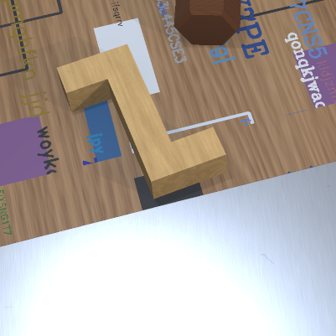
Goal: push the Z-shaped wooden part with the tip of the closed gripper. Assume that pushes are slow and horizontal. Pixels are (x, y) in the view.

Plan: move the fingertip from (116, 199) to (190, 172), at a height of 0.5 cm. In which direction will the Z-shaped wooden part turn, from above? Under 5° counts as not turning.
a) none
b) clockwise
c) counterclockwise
c
